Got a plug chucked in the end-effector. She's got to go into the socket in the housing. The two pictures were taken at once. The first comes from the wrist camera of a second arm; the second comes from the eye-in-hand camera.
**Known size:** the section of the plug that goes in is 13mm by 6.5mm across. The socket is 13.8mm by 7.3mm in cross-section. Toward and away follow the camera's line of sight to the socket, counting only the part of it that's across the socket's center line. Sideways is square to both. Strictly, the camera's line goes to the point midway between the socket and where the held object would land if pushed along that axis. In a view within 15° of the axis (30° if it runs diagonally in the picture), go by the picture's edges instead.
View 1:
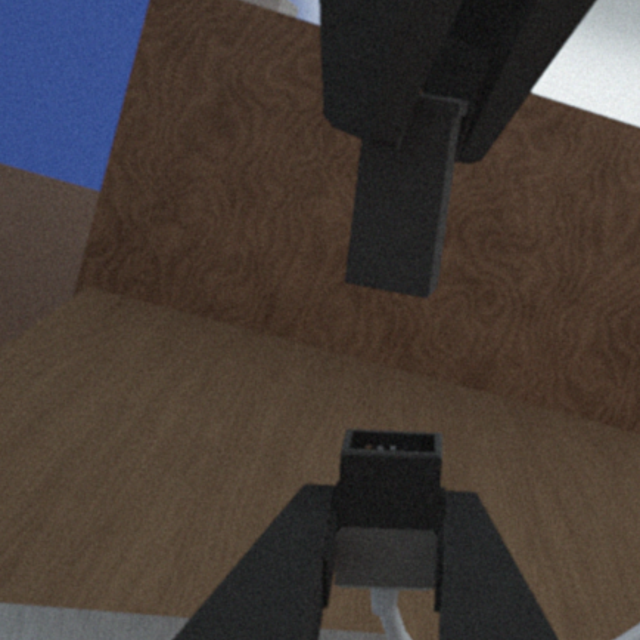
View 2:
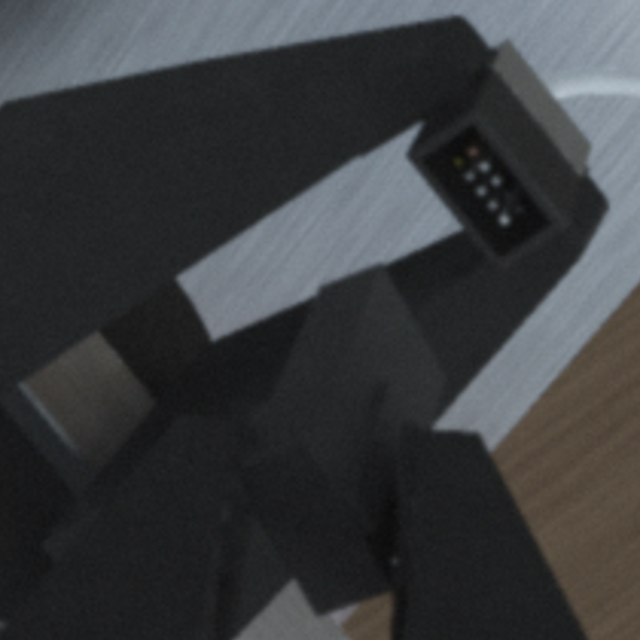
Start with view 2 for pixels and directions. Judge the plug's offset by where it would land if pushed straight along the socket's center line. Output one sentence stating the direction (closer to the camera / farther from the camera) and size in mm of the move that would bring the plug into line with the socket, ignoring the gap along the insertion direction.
Move it 4.1 mm closer to the camera.

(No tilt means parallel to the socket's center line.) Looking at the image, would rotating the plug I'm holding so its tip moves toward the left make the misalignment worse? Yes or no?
Yes

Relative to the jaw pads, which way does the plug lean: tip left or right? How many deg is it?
Right, 9°

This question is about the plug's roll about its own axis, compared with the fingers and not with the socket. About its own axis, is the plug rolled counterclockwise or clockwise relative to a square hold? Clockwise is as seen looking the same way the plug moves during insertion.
Counterclockwise

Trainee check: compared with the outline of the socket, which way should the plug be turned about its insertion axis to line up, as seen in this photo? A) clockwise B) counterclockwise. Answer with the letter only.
B

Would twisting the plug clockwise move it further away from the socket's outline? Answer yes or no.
Yes

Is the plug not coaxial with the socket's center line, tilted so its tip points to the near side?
Yes

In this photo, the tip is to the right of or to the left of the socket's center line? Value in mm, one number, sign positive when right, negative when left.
-3.9

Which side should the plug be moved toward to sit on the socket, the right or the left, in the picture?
right
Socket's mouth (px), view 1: [392, 441]
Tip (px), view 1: [391, 286]
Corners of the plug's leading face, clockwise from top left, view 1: [344, 283], [356, 273], [437, 288], [428, 299]
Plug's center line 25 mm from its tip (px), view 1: [412, 122]
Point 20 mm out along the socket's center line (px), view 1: [399, 322]
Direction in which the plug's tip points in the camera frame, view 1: [-0.14, 0.97, 0.20]
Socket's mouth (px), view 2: [486, 191]
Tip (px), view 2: [383, 329]
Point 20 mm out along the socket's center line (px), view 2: [452, 275]
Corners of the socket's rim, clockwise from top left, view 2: [420, 159], [473, 123], [552, 223], [499, 259]
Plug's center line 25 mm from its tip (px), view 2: [323, 498]
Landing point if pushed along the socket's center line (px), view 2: [438, 209]
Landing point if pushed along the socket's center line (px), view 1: [382, 455]
